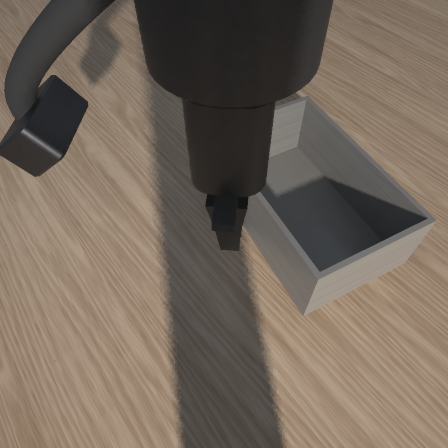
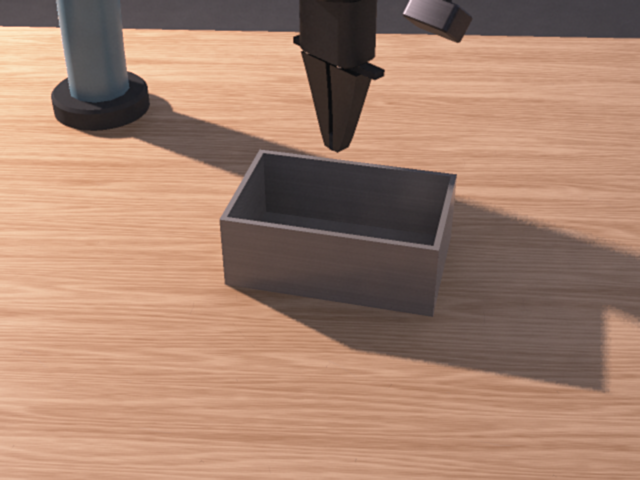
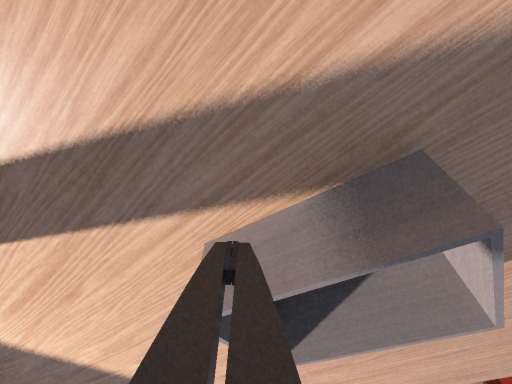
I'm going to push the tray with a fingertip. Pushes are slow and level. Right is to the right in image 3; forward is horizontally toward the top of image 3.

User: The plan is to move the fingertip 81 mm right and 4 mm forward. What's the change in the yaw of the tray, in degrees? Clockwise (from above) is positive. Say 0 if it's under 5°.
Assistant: 11

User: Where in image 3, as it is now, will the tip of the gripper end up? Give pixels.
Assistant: (415, 245)

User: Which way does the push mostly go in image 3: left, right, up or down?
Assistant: right

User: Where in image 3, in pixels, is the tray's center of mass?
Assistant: (330, 270)
